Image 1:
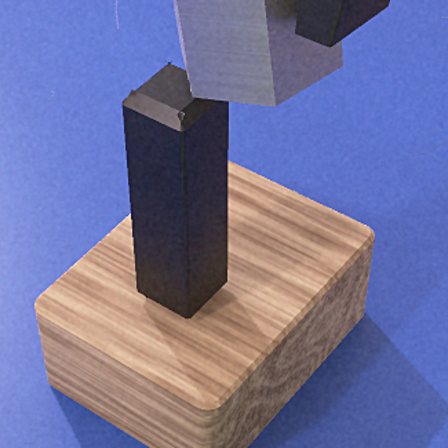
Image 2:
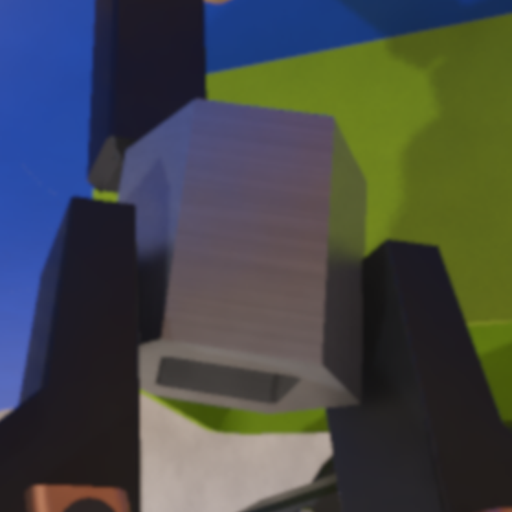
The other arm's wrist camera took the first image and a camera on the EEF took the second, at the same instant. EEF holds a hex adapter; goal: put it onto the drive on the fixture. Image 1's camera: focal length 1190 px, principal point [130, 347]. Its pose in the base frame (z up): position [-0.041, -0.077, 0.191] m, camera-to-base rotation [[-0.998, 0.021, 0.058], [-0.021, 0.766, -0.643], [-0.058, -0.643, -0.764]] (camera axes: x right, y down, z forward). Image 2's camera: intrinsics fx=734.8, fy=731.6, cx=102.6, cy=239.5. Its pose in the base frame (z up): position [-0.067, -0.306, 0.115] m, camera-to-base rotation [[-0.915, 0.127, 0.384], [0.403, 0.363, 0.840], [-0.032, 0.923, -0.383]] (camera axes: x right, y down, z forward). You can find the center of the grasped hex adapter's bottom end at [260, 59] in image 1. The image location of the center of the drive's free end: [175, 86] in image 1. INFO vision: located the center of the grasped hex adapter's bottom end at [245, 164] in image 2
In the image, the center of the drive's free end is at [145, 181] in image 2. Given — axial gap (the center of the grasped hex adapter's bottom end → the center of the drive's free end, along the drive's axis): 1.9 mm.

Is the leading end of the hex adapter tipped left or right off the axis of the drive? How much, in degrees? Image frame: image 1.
7 degrees right

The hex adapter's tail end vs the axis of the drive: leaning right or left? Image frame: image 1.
left

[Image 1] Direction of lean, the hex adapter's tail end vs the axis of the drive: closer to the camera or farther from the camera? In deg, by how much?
4 degrees farther

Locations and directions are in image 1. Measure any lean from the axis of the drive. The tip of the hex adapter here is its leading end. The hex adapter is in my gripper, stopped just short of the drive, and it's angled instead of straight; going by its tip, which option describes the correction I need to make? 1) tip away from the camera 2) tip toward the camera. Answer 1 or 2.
1

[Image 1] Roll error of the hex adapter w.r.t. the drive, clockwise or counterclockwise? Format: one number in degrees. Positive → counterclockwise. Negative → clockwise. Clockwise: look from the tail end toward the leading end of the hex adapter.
15

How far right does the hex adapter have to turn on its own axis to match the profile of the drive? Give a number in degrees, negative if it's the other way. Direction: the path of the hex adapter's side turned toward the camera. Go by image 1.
-15

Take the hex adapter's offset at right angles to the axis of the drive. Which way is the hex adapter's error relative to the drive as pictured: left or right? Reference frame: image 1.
Right

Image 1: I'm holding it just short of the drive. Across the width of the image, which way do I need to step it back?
To the left.

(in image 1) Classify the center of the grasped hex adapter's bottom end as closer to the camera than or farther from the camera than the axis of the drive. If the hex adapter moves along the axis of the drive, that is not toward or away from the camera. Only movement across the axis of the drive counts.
farther
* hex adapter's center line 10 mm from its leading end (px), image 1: [253, 3]
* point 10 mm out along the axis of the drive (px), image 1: [173, 33]
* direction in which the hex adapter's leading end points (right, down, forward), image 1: [0.17, 0.68, 0.71]
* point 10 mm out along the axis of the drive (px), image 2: [144, 255]
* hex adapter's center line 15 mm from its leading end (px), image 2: [232, 287]
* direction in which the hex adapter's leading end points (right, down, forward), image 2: [0.17, -0.91, 0.39]
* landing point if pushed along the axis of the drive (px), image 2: [244, 149]
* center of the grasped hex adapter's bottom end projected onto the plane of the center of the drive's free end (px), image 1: [259, 69]

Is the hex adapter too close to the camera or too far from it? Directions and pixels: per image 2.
Too close

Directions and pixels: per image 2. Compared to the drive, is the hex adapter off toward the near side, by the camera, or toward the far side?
Toward the near side, 7.4 mm.

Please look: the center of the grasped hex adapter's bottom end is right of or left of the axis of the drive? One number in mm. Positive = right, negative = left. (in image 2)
11.9

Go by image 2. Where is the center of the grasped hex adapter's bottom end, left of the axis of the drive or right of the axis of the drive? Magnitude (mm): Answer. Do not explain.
11.9 mm right

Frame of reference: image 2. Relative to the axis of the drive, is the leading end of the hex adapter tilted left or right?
right

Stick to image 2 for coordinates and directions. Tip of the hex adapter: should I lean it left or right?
Left.
